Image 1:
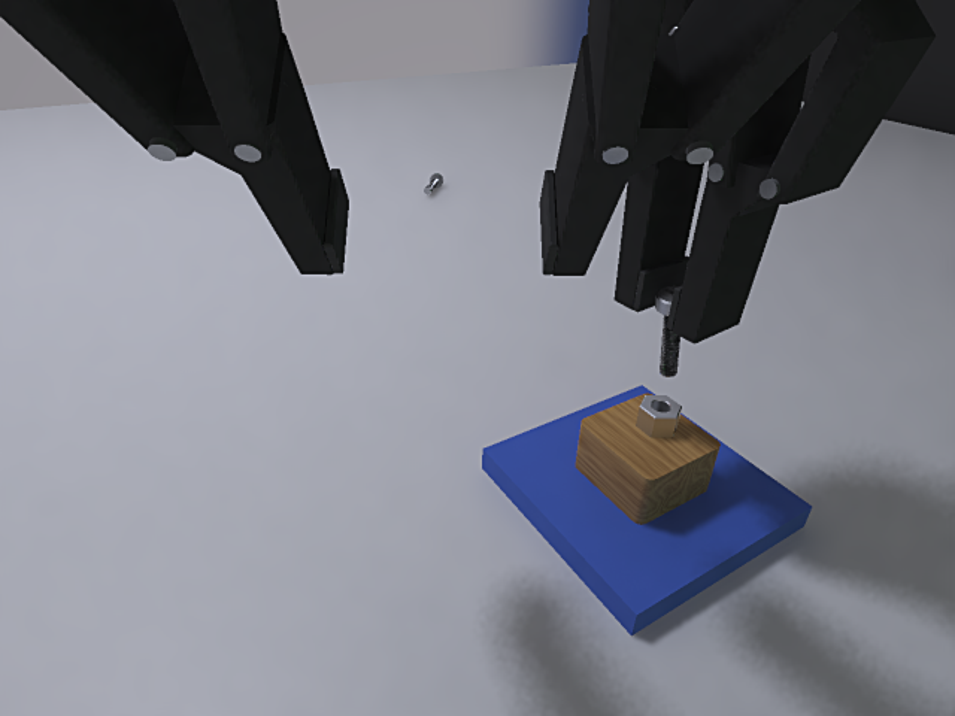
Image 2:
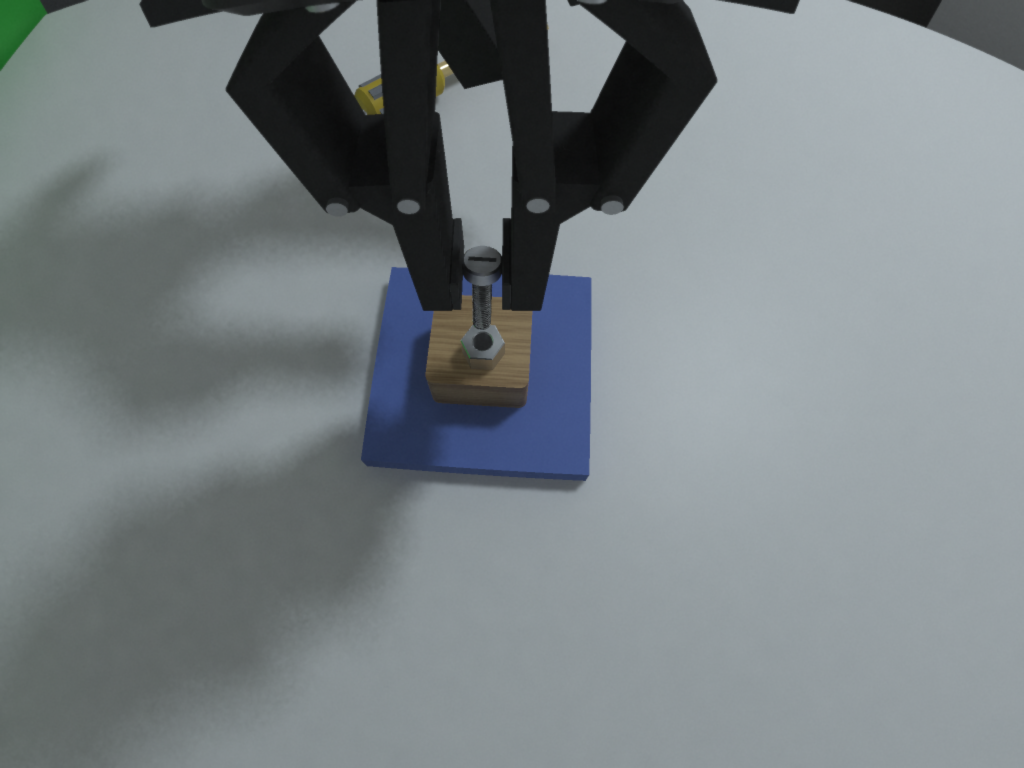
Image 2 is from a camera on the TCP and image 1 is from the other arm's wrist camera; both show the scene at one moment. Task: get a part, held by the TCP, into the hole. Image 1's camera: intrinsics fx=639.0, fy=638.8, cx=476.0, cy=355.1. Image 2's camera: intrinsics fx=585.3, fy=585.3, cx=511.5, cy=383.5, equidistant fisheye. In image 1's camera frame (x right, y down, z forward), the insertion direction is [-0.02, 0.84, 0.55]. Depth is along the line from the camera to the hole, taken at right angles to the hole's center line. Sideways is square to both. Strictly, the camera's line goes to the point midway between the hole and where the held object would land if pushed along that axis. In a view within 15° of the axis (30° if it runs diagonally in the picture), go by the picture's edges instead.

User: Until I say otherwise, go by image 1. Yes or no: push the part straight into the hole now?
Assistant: No. Swing the part's back end 5.9° right and 5.0° away from the camera, pivoting on its lower end. Then slide it straight in.
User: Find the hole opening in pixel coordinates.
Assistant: (661, 405)
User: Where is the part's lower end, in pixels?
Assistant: (668, 372)
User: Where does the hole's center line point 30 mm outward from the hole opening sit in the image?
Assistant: (677, 333)
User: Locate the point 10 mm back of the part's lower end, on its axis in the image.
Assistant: (670, 348)
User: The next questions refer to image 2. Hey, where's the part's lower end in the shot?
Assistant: (481, 322)
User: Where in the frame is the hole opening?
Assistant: (482, 341)
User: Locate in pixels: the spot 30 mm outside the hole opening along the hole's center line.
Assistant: (479, 297)
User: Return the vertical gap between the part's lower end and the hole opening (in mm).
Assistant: 14.0
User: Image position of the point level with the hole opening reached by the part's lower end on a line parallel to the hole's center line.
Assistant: (483, 341)
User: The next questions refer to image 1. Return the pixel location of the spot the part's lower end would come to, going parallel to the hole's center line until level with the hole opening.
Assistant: (660, 405)
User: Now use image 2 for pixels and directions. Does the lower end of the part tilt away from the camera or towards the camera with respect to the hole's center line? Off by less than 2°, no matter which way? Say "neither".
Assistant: towards
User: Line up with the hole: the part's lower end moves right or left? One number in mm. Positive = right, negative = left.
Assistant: -0.3
